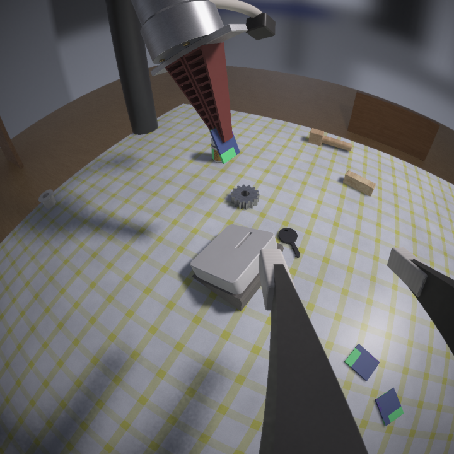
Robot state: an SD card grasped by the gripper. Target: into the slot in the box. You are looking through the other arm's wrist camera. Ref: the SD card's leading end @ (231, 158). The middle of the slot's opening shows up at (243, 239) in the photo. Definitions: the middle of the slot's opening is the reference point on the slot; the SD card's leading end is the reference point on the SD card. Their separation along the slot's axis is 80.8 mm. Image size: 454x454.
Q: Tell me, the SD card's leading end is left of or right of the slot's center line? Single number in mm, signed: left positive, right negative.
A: -16
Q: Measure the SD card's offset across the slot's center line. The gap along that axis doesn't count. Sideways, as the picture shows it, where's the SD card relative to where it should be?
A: Too far right
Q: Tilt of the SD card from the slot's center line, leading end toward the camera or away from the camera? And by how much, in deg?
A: 1 degree toward
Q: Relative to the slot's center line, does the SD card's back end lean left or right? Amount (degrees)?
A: 1 degree left
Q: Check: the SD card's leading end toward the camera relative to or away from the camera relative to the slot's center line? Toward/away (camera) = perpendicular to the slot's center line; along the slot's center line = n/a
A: Away
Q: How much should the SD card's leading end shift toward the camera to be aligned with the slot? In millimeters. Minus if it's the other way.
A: 13
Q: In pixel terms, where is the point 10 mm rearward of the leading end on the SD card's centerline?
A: (228, 148)
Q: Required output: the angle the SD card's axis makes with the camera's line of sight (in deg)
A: 74
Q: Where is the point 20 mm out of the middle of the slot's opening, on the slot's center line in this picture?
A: (237, 224)
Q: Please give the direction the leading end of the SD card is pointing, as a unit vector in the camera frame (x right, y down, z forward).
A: [0.34, 0.79, 0.51]
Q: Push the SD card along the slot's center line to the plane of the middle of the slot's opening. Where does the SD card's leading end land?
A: (255, 227)
